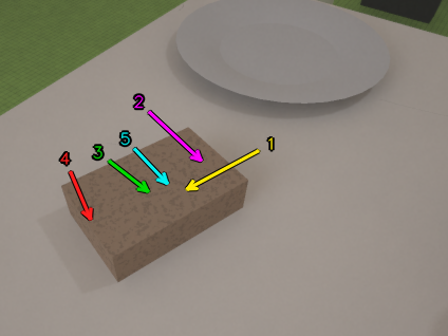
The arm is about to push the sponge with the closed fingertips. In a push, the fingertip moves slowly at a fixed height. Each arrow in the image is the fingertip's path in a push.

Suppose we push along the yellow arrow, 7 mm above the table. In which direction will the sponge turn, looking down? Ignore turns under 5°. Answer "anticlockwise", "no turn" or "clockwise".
no turn

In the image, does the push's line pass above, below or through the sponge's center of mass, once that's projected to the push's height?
Through it

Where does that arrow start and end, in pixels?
From (258, 151) to (187, 188)
